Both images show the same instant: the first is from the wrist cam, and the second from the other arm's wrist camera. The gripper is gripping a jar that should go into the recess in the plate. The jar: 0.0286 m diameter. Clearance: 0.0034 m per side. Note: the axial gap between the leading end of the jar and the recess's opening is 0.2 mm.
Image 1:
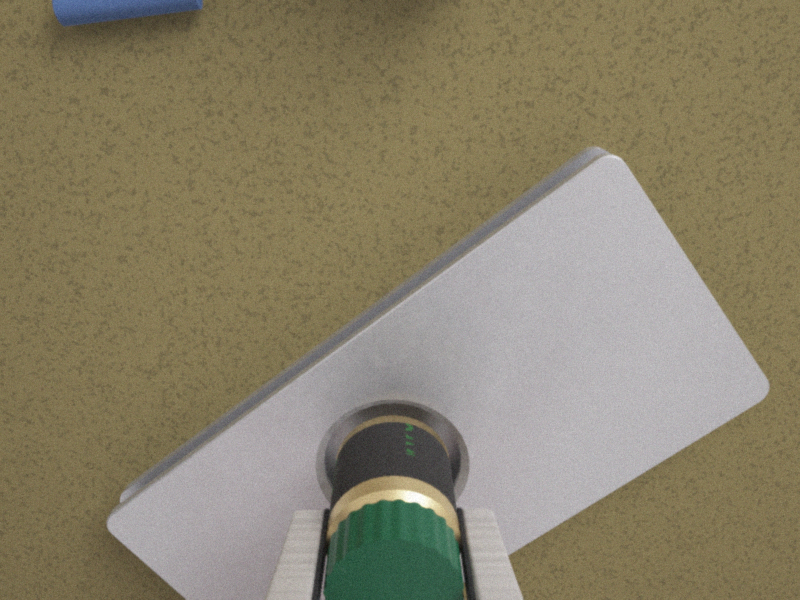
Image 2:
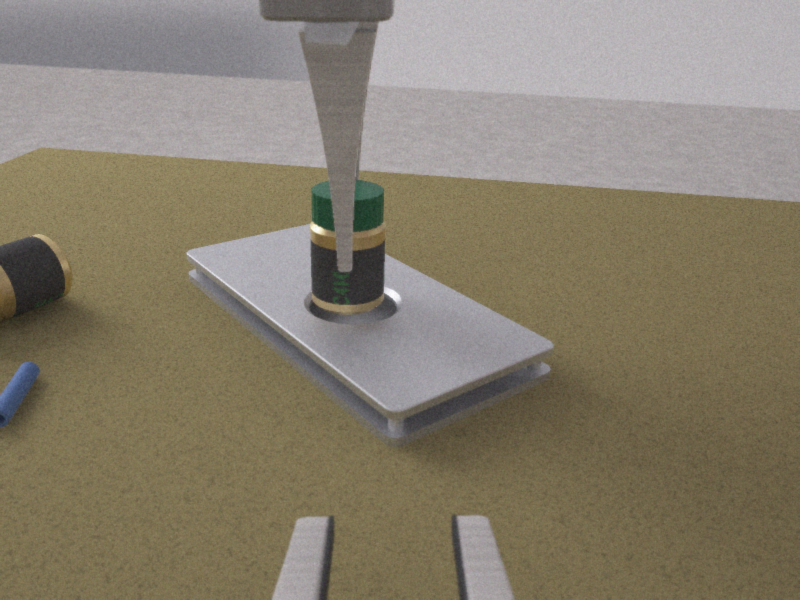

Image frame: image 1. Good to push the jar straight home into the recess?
Yes. It's lined up and straight, so guide it straight in.
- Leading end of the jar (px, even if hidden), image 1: (392, 461)
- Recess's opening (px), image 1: (392, 467)
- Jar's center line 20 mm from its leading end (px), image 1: (393, 510)
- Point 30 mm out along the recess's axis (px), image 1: (393, 547)
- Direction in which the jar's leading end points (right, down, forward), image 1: [-0.02, -0.35, 0.94]
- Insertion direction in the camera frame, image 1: [-0.01, -0.35, 0.94]
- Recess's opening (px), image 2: (353, 301)
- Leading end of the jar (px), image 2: (348, 301)
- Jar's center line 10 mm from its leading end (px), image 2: (347, 278)
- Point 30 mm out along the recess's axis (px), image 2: (353, 231)
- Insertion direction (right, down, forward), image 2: [-0.03, 0.90, 0.43]
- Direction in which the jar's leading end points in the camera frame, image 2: [-0.03, 0.90, 0.43]
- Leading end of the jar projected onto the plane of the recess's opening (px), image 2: (348, 301)
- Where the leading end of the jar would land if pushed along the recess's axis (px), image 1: (392, 460)
